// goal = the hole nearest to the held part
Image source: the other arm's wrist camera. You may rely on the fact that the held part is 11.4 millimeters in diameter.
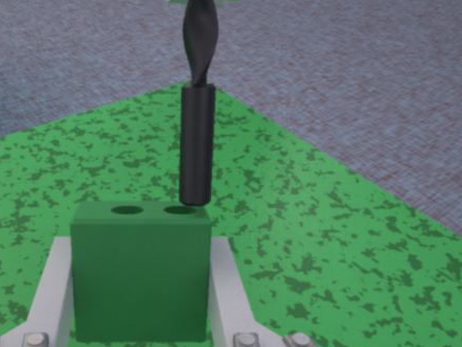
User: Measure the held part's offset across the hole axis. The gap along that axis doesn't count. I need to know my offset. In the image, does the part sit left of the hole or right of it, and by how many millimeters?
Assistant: Right of it, 5.0 mm

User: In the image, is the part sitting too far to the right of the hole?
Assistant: Yes
